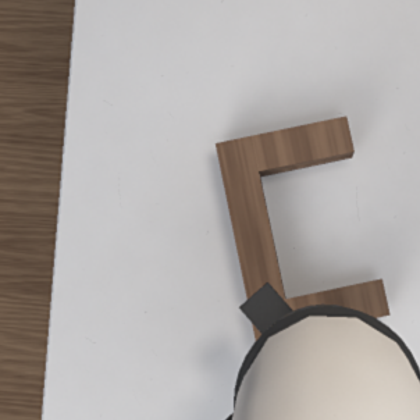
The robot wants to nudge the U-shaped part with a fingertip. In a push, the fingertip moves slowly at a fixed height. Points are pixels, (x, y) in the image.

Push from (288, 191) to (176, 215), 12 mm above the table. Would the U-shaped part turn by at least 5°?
Yes.
